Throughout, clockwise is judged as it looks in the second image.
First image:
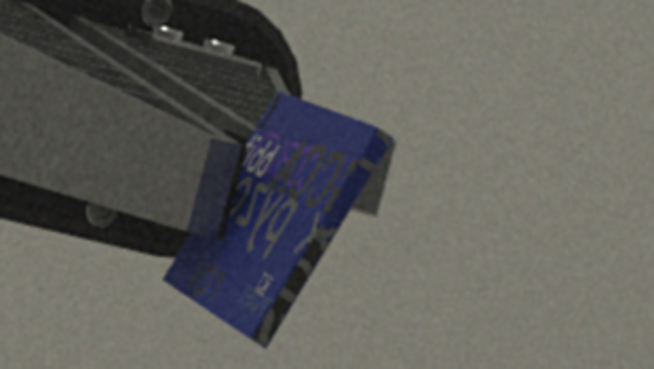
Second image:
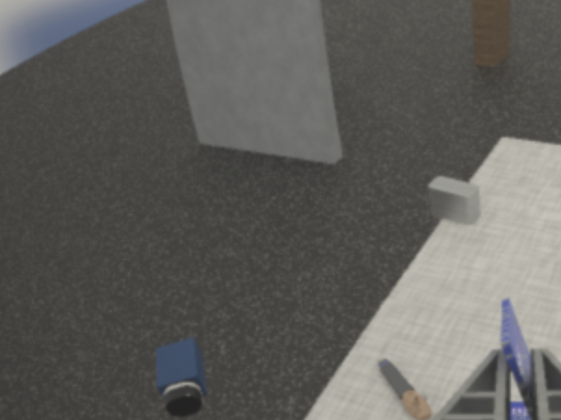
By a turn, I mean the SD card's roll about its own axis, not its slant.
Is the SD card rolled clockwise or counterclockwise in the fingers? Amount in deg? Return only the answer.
Counterclockwise, 18°
